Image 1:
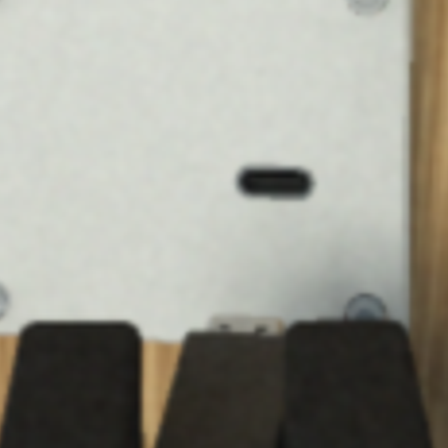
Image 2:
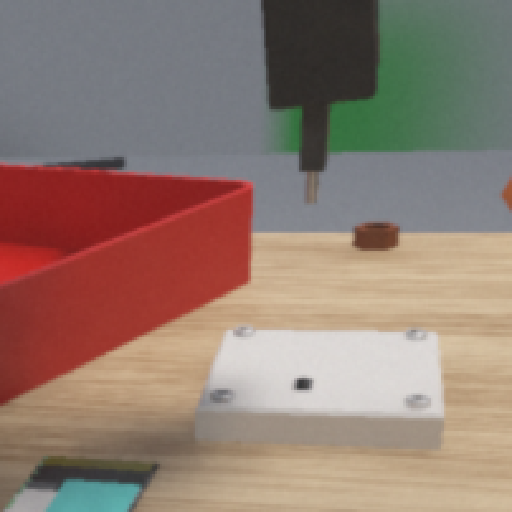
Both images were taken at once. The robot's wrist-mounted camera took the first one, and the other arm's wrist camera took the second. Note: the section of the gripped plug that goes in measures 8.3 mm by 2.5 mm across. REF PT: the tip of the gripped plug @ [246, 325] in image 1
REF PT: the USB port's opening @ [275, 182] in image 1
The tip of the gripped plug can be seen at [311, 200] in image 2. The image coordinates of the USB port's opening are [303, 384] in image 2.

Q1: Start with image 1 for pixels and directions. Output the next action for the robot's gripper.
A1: It's lined up and straight, so push it straight in.
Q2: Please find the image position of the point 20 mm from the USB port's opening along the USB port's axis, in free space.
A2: [262, 242]
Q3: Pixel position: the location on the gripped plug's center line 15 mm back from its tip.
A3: [232, 394]
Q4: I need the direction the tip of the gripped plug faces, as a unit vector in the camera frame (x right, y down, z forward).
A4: [0.12, -0.12, 0.99]
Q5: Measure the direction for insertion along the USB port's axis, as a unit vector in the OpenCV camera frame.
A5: [0.12, -0.12, 0.99]
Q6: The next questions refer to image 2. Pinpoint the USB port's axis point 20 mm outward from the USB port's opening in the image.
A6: [307, 300]
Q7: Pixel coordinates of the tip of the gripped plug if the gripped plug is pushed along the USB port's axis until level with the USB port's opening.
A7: [302, 384]
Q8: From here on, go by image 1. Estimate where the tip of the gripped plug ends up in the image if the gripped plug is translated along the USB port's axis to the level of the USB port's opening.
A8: [275, 182]
